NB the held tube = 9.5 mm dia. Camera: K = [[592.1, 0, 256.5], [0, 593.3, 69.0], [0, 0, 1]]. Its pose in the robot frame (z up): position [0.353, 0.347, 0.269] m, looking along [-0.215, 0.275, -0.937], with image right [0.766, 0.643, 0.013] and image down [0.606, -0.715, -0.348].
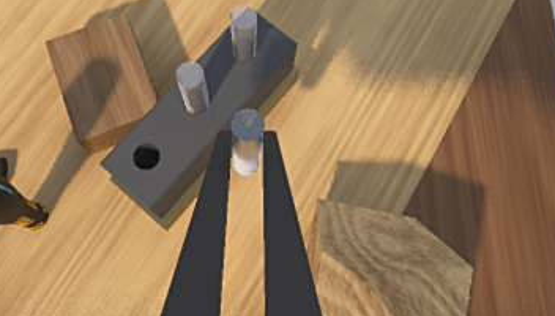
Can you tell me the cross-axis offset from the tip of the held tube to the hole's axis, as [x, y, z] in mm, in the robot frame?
[-30.4, -21.8, 0.0]

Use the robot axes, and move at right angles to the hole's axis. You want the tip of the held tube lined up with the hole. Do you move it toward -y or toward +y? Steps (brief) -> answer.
Move to the right ≈ -37.3 mm, along [0.77, 0.64, 0.00]
Move toward the bottom of the picture ≈ -2.9 mm, along [0.64, -0.77, 0.00]
y: -37.3 × 0.64 + -2.9 × -0.77 = -21.6 mm
So: -y

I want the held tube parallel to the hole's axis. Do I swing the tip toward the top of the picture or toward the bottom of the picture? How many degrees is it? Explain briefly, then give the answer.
Tip at (246, 163)
50 mm back along its center line: (247, 129)
If it were straight, that would be at (245, 128)
The difference has a component of 1.2 px toward the bottom of the picture
At about 3.35 px/mm, that's 1.2 / 3.35 = 0.4 mm
Its back end leans asin(0.4 / 50) = 0° that way
So: 0 degrees

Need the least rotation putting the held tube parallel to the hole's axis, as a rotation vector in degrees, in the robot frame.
[0, -1, 0]

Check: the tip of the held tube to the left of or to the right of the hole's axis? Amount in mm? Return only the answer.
Right, 37.3 mm

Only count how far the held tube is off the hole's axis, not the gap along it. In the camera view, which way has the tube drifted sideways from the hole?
To the right

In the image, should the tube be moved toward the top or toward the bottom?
Top

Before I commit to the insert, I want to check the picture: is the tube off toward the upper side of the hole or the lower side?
It's off toward the lower side in the picture.

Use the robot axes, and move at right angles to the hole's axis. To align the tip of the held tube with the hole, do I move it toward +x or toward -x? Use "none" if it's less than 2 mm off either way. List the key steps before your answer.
Move to the right ≈ -37.3 mm, along [0.77, 0.64, 0.00]
Move toward the bottom of the picture ≈ -2.9 mm, along [0.64, -0.77, 0.00]
x: -37.3 × 0.77 + -2.9 × 0.64 = -30.6 mm
So: -x

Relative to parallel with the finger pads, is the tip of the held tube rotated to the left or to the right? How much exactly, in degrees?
Left, 2 degrees
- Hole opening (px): (146, 156)
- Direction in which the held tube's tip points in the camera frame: [-0.03, 0.34, 0.94]
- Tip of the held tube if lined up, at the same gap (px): (145, 155)
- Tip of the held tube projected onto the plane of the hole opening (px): (246, 164)
